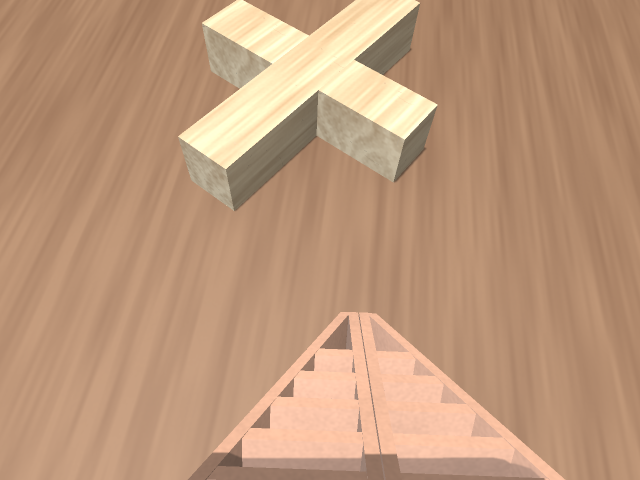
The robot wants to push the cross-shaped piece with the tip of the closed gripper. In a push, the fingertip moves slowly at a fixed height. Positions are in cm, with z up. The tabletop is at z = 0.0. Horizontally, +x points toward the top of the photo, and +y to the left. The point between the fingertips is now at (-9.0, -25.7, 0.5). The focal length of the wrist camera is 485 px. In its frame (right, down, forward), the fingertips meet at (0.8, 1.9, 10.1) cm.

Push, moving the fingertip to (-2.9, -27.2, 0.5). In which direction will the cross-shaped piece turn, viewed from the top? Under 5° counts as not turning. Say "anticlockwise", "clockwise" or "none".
anticlockwise

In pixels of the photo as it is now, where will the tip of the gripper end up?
(402, 120)

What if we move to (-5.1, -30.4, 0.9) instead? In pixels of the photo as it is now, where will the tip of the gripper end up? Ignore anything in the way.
(545, 174)

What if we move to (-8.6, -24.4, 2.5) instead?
(293, 266)

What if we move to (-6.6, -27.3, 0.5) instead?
(421, 232)
